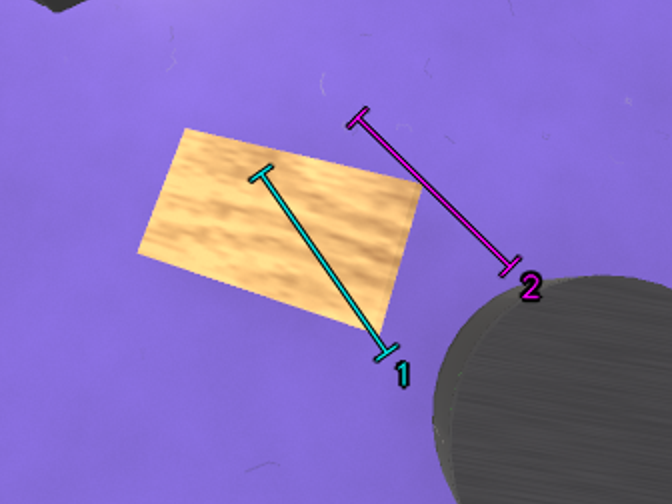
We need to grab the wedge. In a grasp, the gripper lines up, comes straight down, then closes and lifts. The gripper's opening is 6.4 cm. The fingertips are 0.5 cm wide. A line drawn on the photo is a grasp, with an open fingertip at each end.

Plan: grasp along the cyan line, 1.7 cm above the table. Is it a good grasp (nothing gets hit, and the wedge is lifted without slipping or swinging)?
No
